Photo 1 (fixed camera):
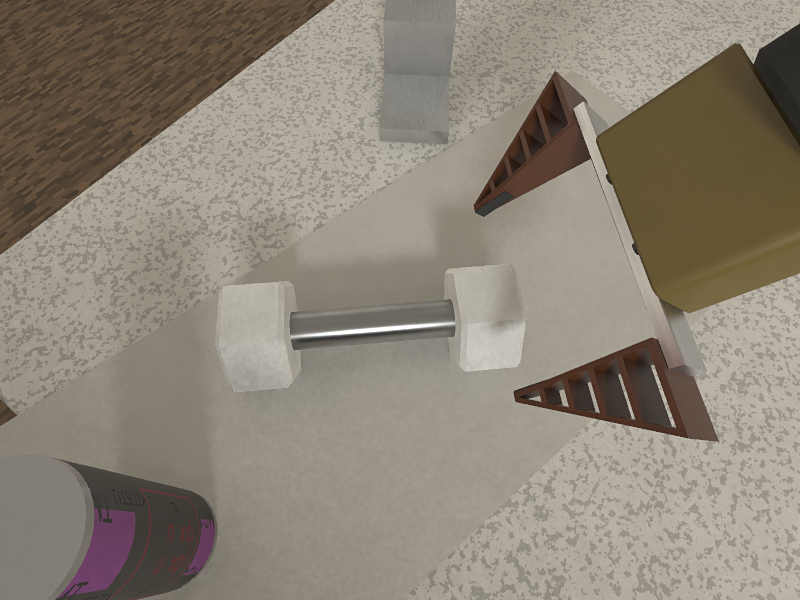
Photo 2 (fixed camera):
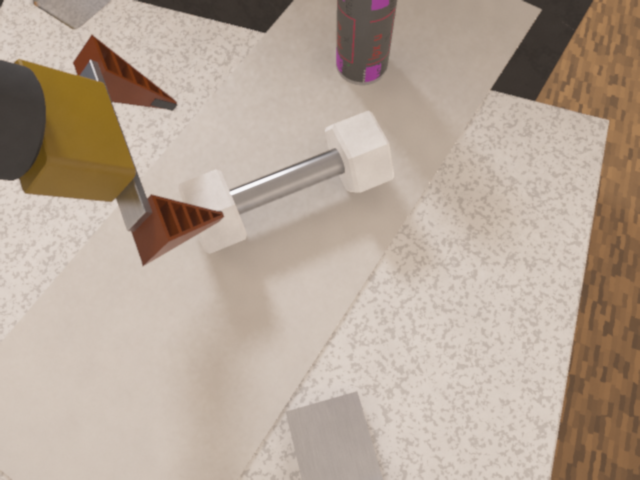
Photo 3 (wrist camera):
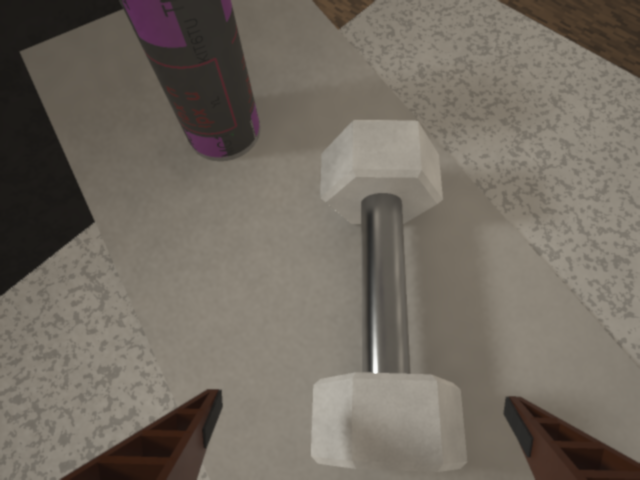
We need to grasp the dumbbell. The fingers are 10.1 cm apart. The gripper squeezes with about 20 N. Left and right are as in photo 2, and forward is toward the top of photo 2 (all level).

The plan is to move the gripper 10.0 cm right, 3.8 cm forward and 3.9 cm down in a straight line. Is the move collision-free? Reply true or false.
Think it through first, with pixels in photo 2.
Path of the gripper's tip: (196, 158) to (327, 142)
Height above the table: 9.1 cm to 5.2 cm
Nothing is in the way.
Answer: true
